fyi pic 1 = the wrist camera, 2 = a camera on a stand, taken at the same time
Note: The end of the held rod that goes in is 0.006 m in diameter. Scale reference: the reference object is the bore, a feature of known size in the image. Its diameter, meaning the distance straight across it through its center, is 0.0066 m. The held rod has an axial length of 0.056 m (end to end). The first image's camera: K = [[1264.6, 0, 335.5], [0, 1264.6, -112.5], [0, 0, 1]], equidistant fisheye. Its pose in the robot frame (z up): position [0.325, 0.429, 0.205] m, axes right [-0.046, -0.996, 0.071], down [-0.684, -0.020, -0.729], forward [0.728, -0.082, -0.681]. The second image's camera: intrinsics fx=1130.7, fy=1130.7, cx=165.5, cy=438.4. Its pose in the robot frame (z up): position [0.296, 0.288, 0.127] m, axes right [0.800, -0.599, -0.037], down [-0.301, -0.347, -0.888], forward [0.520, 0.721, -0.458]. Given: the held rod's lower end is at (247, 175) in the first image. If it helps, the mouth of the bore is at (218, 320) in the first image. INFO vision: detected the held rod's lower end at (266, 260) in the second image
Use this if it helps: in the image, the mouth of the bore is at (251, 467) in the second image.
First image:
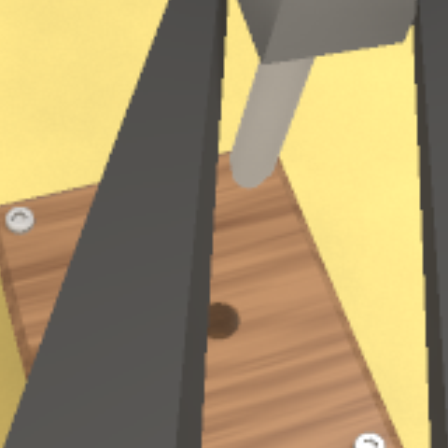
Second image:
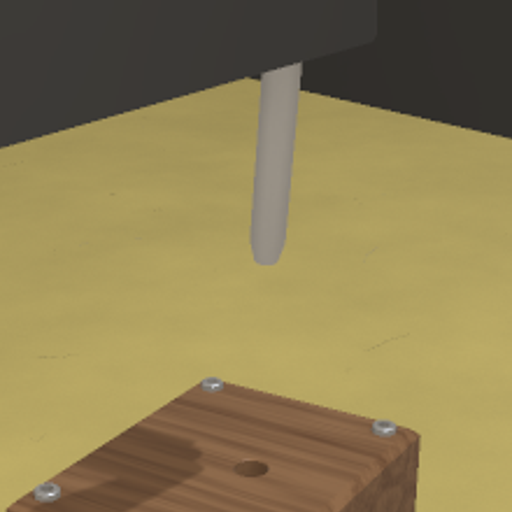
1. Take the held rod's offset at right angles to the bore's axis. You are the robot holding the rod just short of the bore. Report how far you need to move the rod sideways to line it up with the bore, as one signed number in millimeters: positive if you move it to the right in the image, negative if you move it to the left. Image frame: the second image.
-2.7 mm

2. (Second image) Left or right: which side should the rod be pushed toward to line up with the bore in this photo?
left

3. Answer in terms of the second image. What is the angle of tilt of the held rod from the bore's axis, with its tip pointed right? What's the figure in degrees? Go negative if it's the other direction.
-4

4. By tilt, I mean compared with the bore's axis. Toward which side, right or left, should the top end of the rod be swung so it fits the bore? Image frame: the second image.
left

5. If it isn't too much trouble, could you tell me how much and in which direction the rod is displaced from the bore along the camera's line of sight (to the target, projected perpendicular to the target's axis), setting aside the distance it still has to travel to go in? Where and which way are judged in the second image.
3.0 mm toward the camera

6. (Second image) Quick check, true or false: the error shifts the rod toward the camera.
True

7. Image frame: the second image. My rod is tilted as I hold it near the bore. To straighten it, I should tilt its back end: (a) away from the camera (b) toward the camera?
a

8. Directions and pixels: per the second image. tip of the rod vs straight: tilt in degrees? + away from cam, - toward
+8°

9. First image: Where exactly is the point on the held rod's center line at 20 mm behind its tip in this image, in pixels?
(276, 89)

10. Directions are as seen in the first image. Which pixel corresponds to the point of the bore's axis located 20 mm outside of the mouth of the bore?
(217, 257)

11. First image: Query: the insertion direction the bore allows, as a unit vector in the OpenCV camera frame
[-0.07, 0.73, 0.68]

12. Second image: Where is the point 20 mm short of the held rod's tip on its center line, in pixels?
(275, 146)

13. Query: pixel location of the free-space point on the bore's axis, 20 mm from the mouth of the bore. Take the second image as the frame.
(250, 370)

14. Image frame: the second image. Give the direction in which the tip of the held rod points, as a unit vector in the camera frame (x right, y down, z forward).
[-0.02, 0.81, 0.59]

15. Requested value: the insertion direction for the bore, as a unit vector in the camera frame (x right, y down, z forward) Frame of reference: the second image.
[0.04, 0.89, 0.46]

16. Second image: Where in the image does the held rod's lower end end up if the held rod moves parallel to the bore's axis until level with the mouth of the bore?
(265, 475)

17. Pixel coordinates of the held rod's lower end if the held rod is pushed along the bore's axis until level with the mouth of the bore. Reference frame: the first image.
(243, 320)
